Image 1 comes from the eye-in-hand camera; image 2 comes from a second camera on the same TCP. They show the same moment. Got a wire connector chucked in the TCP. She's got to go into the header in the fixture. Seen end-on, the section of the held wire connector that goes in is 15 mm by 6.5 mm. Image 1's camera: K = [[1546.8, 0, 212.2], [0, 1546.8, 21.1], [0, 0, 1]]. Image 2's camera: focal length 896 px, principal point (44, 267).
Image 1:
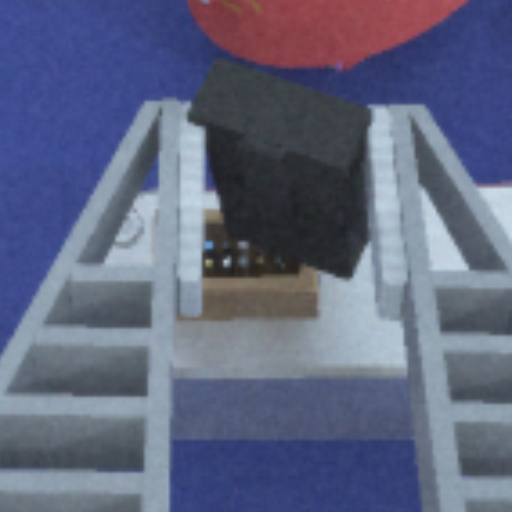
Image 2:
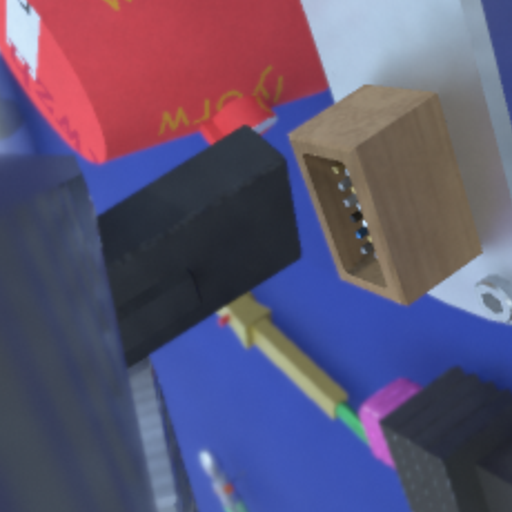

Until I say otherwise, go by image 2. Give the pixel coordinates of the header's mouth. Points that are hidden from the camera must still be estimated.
(344, 221)

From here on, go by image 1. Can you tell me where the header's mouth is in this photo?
(233, 248)

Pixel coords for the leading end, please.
(298, 234)

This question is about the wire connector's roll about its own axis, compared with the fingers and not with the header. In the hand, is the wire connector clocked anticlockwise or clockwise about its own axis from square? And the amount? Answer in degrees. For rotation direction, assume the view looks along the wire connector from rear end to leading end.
Clockwise, 25°

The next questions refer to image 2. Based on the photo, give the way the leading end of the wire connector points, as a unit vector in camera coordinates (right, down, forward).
[0.85, -0.53, 0.06]

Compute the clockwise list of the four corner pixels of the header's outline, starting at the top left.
(301, 152), (344, 162), (388, 290), (344, 272)

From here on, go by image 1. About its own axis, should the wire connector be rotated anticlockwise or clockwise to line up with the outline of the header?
Anticlockwise

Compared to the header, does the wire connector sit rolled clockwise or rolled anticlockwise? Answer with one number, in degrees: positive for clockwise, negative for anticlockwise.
24

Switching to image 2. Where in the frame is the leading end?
(276, 192)

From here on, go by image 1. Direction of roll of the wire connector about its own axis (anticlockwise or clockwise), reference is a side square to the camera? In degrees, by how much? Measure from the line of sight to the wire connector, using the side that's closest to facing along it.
Clockwise, 32°

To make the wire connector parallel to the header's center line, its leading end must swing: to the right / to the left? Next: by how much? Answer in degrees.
Left, 1°

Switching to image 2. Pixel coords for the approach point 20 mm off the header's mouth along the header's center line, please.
(187, 328)

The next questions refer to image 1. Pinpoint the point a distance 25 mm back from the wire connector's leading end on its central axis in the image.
(279, 118)

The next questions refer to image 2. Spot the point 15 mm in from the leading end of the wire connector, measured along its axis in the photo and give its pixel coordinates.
(145, 274)

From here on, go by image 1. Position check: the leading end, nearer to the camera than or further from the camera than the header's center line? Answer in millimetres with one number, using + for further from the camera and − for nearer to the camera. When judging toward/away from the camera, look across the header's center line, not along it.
-1.8

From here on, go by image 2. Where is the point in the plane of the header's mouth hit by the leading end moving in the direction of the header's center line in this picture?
(327, 158)

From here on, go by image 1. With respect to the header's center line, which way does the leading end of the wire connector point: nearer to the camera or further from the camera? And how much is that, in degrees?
Nearer, 7°

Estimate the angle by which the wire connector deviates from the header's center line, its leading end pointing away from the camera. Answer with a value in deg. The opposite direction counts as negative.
-7

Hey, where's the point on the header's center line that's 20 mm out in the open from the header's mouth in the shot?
(220, 183)

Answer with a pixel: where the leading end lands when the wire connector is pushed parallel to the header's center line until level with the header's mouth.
(300, 253)

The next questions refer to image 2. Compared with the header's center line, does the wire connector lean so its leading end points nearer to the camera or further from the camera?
Nearer

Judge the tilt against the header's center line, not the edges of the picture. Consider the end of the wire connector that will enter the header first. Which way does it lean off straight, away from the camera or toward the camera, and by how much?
Toward the camera, 7°
